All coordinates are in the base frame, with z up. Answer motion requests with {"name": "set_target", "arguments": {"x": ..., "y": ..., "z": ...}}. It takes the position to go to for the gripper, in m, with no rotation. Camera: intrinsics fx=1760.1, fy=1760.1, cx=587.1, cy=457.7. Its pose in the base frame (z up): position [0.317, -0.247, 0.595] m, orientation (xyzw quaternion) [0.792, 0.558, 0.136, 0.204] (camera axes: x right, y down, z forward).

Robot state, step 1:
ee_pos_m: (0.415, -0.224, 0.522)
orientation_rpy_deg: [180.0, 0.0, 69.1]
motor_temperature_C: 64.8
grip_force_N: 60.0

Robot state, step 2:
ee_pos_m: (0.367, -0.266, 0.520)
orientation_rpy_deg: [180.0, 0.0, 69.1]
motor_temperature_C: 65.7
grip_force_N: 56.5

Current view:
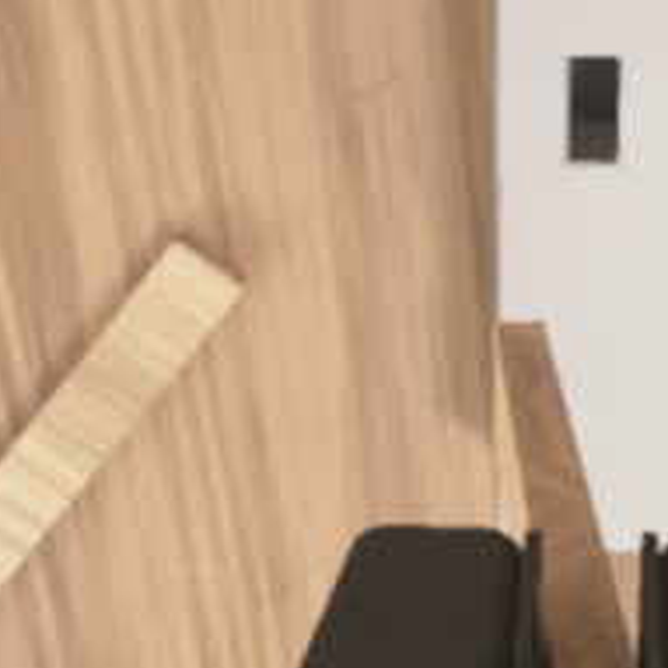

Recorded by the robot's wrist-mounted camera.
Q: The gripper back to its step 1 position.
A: {"name": "set_target", "arguments": {"x": 0.415, "y": -0.224, "z": 0.522}}

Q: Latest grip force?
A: 56.5 N

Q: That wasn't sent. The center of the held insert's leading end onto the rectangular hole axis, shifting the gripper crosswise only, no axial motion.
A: {"name": "set_target", "arguments": {"x": 0.363, "y": -0.259, "z": 0.520}}

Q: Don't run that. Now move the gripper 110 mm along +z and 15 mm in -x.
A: {"name": "set_target", "arguments": {"x": 0.352, "y": -0.266, "z": 0.630}}
